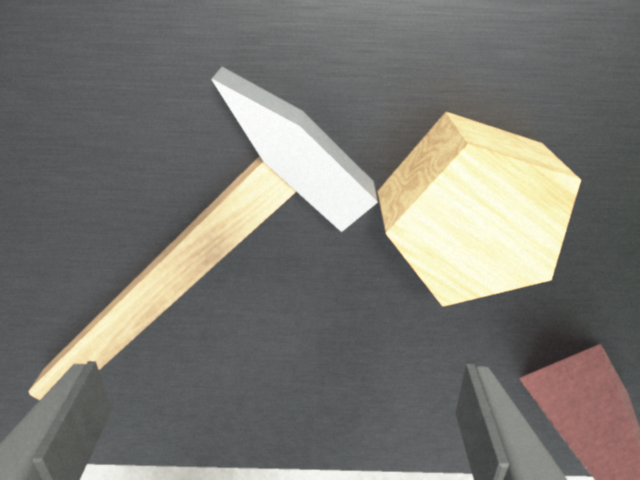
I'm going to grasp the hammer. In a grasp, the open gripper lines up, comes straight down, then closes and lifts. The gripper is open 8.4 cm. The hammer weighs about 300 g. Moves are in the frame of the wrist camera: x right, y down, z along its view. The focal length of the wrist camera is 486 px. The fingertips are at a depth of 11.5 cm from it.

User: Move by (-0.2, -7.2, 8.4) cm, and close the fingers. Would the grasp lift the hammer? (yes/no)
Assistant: no

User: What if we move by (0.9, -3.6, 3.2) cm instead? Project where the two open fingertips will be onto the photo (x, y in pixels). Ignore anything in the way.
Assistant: (181, 236) and (458, 237)

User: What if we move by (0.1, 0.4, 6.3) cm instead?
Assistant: (184, 345) and (414, 347)

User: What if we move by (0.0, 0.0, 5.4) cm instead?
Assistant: (173, 338) and (415, 340)
